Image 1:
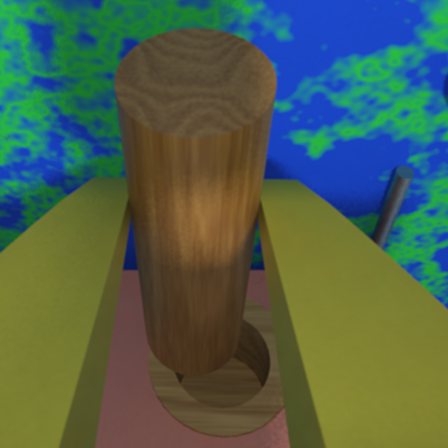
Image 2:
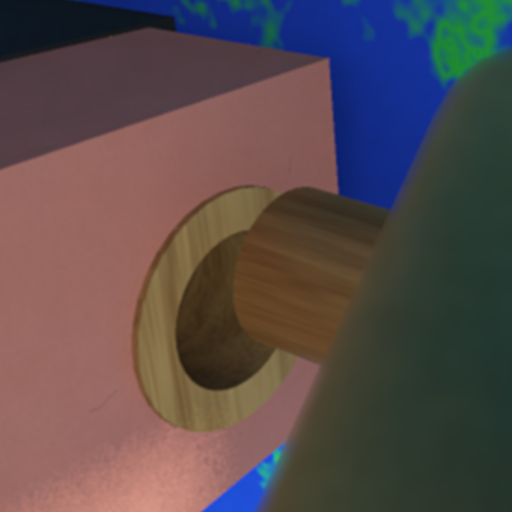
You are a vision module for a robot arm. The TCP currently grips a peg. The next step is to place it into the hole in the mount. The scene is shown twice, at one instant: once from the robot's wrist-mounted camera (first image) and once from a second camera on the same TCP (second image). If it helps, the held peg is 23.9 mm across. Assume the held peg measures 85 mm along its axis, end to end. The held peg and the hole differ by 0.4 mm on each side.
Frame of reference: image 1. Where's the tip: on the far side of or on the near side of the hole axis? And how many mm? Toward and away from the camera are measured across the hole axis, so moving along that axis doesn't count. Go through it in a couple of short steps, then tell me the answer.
Image 1: tip at (193, 328), hole at (221, 358)
Image 2: tip at (291, 265), hole at (239, 310)
Let g be the gap along the axis, d the offset away from image 1's camera, and s the offset to the right in image 1
s ≈ -6.9 mm
In image 1 it looks 6.8 mm out along the axis: 0.39 g + 0.92 d + 0.05 s = 6.8
In image 2 it looks 4.8 mm out along the axis: 0.78 g + 0.48 d + 0.4 s = 4.8
Solving: g = 6.6 mm, d = 4.9 mm
=> far side, 4.9 mm
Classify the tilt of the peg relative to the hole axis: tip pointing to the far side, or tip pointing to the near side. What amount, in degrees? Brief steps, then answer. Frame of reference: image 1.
If it were straight, the peg would be seen about 26° from end-on
It's seen about 25° from end-on
Its rear end leans 26 - 25 = 1° to the near side, so its tip points to the far side
=> far side, 1°
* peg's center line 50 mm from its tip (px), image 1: (193, 215)
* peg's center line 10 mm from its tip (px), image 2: (347, 284)
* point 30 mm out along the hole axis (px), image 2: (409, 364)
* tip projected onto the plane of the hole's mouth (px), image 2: (256, 255)
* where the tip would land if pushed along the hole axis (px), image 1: (193, 340)
